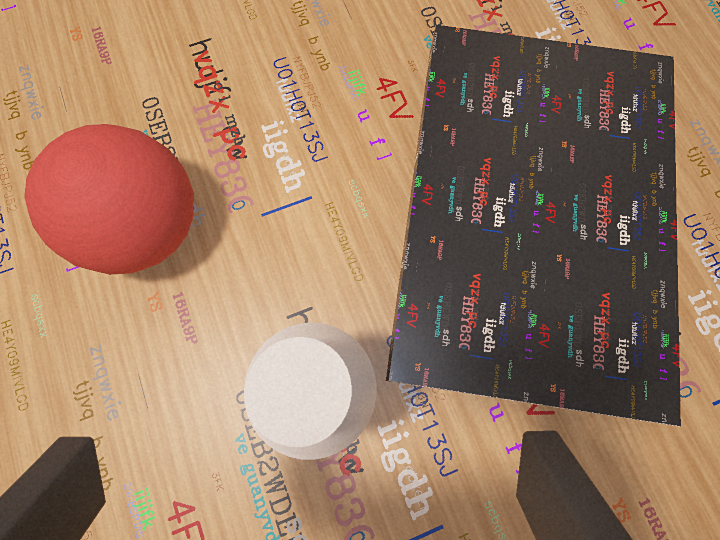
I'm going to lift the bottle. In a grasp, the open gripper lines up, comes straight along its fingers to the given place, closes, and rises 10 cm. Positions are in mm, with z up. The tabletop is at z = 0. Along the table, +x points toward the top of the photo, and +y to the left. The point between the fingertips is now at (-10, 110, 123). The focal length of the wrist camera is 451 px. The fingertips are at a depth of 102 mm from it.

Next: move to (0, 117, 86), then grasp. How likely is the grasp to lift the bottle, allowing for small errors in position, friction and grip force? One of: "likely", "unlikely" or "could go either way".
likely

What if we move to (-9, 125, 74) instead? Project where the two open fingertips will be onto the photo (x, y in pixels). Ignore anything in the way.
(139, 438) and (420, 434)

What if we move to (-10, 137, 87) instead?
(78, 445) and (386, 441)

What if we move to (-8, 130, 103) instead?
(73, 447) and (418, 442)

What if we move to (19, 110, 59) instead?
(206, 355) and (451, 352)

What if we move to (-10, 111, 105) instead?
(139, 454) and (491, 449)

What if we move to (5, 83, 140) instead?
(209, 400) and (676, 395)
